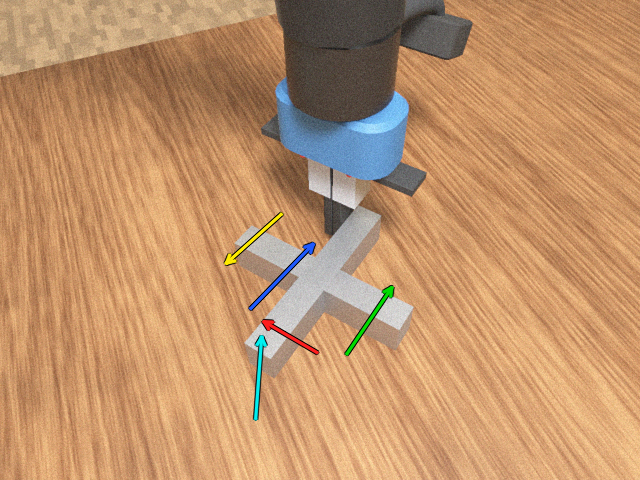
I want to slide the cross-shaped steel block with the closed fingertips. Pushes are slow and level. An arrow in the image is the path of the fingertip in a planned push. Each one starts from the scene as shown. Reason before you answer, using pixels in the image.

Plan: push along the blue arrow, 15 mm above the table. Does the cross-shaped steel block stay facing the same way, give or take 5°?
Center of mass: [319, 284]
Path: [250, 308] to [313, 244]
Looking along the push, its line passes 24 mm left of the center of mass.
Pushing on the left turns it clockwise.
Answer: No

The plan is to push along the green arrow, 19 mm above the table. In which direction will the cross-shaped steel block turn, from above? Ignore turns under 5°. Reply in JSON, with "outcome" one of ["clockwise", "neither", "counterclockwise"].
Center of mass: [319, 284]
Path: [346, 354] to [391, 287]
Looking along the push, its line passes 44 mm right of the center of mass.
Pushing on the right turns it counterclockwise.
Answer: {"outcome": "counterclockwise"}

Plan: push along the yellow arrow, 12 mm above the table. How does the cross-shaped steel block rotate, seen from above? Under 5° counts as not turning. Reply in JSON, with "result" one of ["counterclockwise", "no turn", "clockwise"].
Center of mass: [319, 284]
Path: [281, 214] to [226, 263]
Looking along the push, its line passes 64 mm right of the center of mass.
Pushing on the right turns it counterclockwise.
Answer: {"result": "counterclockwise"}
